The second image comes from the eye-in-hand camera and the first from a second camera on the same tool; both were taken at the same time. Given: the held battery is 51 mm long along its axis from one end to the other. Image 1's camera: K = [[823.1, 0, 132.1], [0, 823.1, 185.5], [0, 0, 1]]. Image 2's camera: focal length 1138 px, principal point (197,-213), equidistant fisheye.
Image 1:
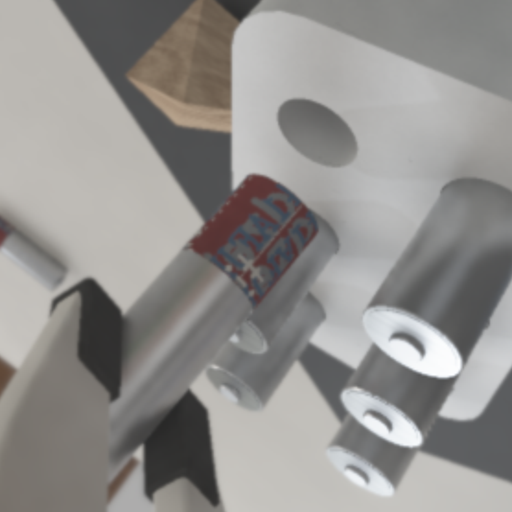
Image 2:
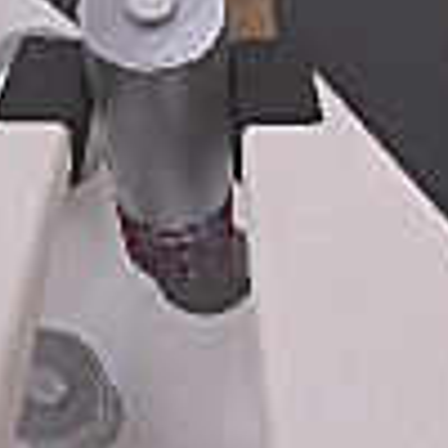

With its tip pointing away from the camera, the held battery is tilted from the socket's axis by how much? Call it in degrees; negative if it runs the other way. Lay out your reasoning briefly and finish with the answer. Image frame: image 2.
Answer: If it were straight, the held battery would be seen about 17° from end-on
It's seen about 26° from end-on
Its rear end leans 26 - 17 = 9° away from the camera, so its tip points toward the camera
Answer: -9

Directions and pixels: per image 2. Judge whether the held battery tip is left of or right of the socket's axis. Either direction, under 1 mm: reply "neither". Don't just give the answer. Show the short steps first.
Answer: Tip at (179,234), socket at (205,265)
Gap along the axis ≈ 12.9 mm
Pushed straight in, it lands at (180,260)
Its miss has a component of 24.7 px left
Scale that way ≈ 7.16 px/mm
Offset = 24.7 / 7.16 = 3.4 mm
Answer: Left

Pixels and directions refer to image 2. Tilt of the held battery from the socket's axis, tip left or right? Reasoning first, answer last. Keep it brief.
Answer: Tip at (179,234)
30 mm back along its center line: (164,116)
If it were straight, that would be at (173,155)
The difference has a component of 8.1 px left
At about 9.33 px/mm, that's 8.1 / 9.33 = 0.9 mm
Its rear end leans asin(0.9 / 30) = 2° that way, so its tip points right
Answer: Right

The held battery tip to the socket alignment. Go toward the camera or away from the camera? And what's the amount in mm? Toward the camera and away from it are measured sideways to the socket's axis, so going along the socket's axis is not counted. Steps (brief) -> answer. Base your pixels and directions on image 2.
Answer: Image 2: tip at (179,234), socket at (205,265)
Image 1: tip at (282,204), socket at (316,133)
Let g be the gap along the axis, d the offset away from image 2's camera, and s the offset to the right in image 2
s ≈ -3.4 mm
In image 2 it looks 4.1 mm out along the axis: 0.26 g + 0.97 d + 0.04 s = 4.1
In image 1 it looks 11.9 mm out along the axis: 0.81 g + 0.51 d - 0.28 s = 11.9
Solving: g = 13.0 mm, d = 0.9 mm
Answer: Toward, 0.9 mm
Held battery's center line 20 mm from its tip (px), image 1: (201,297)
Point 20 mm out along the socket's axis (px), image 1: (249,219)
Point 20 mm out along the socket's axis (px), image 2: (206,225)
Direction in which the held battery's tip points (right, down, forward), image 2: [0.04, 0.74, 0.67]
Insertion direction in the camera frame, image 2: [0.00, 0.63, 0.78]
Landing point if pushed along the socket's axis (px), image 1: (323,150)

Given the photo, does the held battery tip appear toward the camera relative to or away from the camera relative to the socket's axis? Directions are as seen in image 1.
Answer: Away

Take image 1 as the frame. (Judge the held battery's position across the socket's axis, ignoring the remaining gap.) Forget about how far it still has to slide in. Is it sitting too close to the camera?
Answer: No
